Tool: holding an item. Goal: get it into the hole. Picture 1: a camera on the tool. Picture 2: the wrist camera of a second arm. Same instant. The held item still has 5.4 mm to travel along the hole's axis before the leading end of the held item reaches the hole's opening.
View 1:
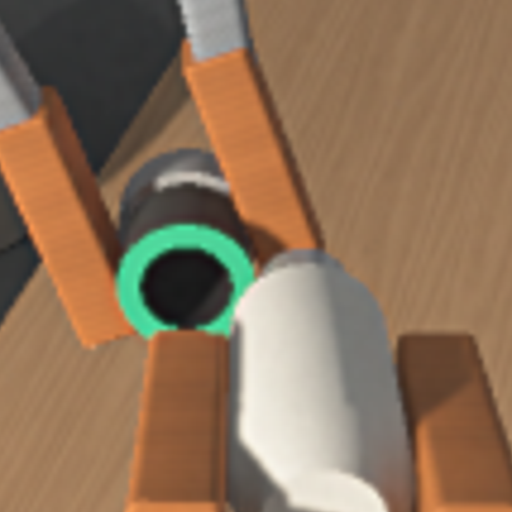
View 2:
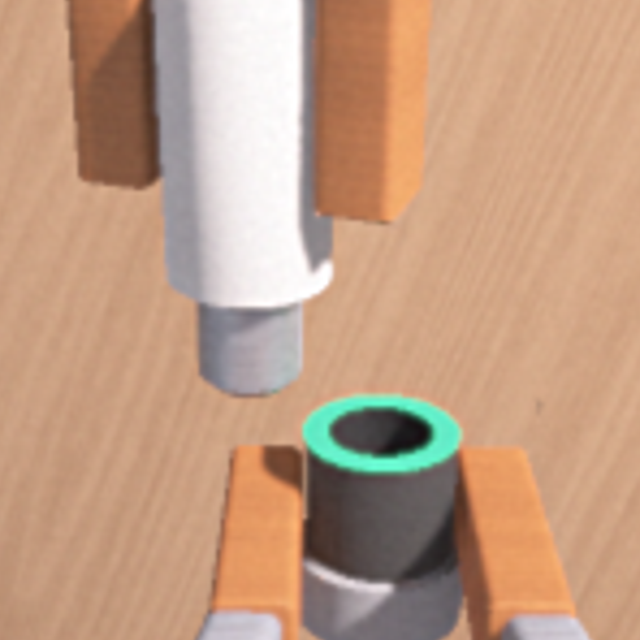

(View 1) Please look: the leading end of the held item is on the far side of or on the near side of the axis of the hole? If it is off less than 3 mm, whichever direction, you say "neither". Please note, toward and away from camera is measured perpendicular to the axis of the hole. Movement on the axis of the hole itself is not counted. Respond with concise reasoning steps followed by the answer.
View 1: tip at [303, 285], hole at [186, 288]
View 2: tip at [250, 380], hole at [381, 431]
Let g be the gap along the axis, d the offset away from view 1's camera, and s the offset to the right in view 1
s ≈ 15.2 mm
In view 1 it looks -0.8 mm out along the axis: 0.46 g + 0.89 d - 0.08 s = -0.8
In view 2 it looks 5.4 mm out along the axis: 0.88 g + 0.47 d + 0.12 s = 5.4
Solving: g = 5.3 mm, d = -2.3 mm
Answer: neither
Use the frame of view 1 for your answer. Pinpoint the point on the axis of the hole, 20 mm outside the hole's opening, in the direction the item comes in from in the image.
[183, 365]
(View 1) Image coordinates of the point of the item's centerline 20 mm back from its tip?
[309, 359]
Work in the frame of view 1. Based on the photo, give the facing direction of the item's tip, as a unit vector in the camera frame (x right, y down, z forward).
[0.05, -0.32, 0.95]
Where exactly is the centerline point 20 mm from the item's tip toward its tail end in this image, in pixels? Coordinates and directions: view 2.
[248, 221]
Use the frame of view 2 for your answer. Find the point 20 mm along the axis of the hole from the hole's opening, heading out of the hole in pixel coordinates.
[385, 271]
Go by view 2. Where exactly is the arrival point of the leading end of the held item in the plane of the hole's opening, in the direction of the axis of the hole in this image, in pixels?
[250, 422]
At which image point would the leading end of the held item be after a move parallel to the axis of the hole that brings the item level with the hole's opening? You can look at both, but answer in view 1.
[301, 266]
